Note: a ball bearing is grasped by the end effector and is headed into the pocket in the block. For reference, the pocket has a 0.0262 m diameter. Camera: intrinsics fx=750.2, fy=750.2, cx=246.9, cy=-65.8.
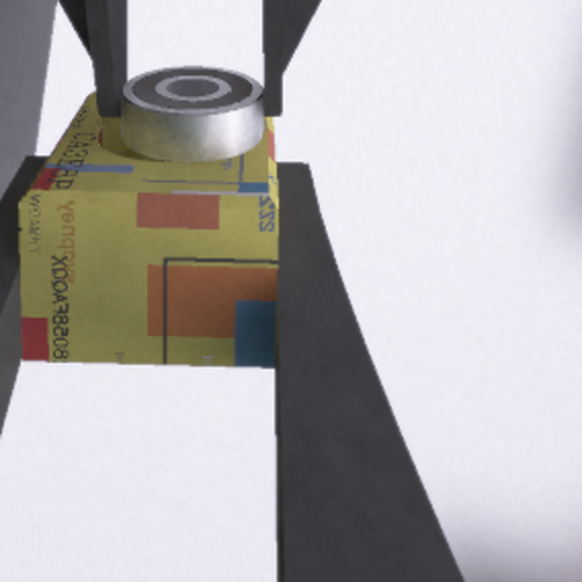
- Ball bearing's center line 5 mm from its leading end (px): (192, 105)
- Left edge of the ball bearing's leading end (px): (121, 132)
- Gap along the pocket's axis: 0.7 mm
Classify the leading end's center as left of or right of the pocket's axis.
Right
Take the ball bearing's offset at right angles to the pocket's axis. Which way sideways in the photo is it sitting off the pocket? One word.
right
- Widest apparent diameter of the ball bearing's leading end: 141 px
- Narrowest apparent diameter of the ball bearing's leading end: 56 px
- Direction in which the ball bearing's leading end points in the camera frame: [-0.02, 0.99, 0.14]
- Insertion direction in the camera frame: [-0.02, 0.99, 0.14]
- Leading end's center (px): (192, 131)
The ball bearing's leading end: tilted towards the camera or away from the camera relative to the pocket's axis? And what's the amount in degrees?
0°
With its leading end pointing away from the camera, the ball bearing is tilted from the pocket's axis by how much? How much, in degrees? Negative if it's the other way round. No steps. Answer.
0
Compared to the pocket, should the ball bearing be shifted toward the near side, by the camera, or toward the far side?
Toward the far side, 3.1 mm.
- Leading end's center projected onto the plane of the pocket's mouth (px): (192, 135)
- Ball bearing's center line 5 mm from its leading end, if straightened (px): (192, 105)
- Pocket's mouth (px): (170, 128)
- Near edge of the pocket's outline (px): (168, 159)
